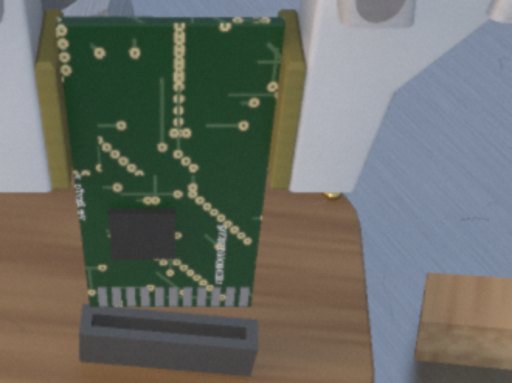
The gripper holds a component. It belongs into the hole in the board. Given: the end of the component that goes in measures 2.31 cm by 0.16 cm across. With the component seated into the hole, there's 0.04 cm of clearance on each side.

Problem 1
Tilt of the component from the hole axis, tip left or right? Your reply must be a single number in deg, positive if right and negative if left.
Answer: 5
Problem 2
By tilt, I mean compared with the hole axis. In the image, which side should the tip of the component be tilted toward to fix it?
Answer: Left
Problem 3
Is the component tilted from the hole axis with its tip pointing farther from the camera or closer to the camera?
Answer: closer
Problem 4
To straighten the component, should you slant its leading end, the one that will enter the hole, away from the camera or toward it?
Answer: away
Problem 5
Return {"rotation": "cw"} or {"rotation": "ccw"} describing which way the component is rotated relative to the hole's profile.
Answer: {"rotation": "ccw"}
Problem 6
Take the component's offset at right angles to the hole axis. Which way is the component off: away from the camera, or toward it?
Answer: toward
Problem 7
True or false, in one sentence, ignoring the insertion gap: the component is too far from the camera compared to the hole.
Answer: False, it is not too far from the camera.
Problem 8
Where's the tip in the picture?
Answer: (170, 304)
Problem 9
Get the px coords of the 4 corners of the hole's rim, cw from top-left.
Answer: (92, 313), (246, 327), (246, 339), (91, 326)
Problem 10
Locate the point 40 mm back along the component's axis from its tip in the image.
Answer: (170, 19)
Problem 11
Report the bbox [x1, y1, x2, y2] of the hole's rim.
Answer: [91, 313, 246, 339]
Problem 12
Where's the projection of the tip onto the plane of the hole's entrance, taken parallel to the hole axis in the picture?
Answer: (166, 337)
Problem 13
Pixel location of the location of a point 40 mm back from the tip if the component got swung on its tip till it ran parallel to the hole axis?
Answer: (202, 35)
